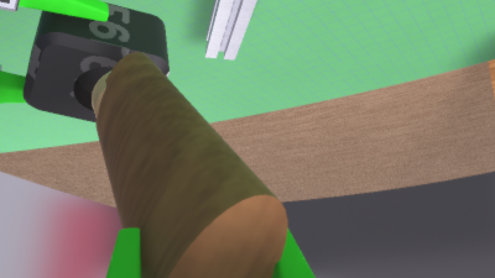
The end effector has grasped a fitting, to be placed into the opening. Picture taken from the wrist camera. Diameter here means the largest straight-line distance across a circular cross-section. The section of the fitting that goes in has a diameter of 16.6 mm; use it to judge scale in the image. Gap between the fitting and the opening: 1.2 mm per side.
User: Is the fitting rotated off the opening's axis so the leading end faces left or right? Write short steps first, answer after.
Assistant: Leading end at (119, 89)
50 mm back along its center line: (177, 207)
If it were straight, that would be at (118, 261)
The difference has a component of 54.3 px right
At about 5.19 px/mm, that's 54.3 / 5.19 = 10.5 mm
Its tail end leans asin(10.5 / 50) = 12° that way, so its leading end points left
Answer: left
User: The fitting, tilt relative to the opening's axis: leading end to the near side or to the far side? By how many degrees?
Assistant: far side, 19°
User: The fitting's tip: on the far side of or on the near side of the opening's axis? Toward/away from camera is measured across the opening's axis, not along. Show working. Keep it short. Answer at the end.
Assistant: Leading end at (119, 89), opening at (106, 91)
Gap along the axis ≈ 7.3 mm
Pushed straight in, it lands at (119, 71)
Its miss has a component of 20.3 px to the near side
Scale that way ≈ 2.53 px/mm
Offset = 20.3 / 2.53 = 8.0 mm
Answer: near side
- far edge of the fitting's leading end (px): (120, 109)
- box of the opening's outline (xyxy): [73, 67, 139, 113]
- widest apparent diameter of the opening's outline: 65 px
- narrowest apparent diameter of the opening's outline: 46 px
